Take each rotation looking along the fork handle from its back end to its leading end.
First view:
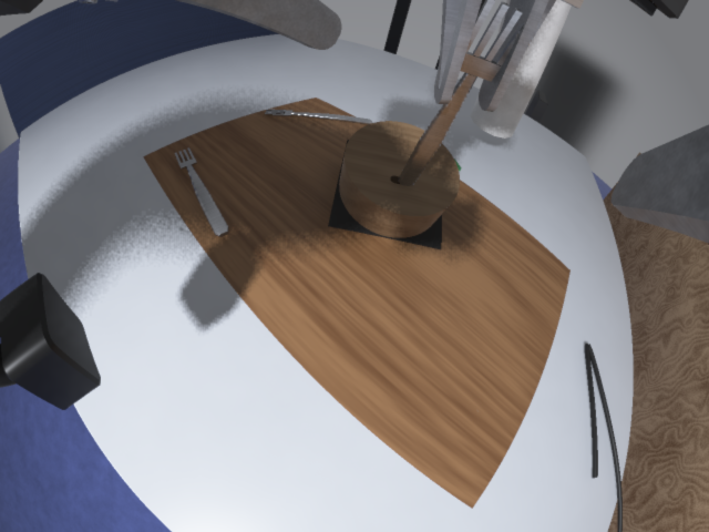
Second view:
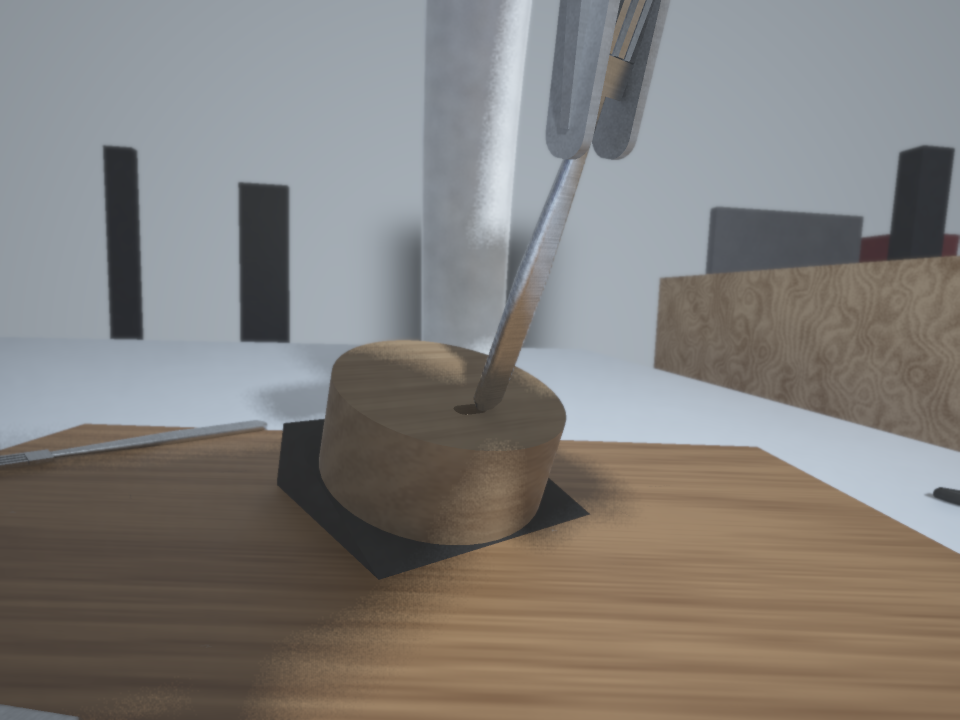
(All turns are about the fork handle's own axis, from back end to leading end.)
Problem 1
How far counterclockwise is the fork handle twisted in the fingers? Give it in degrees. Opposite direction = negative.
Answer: -7
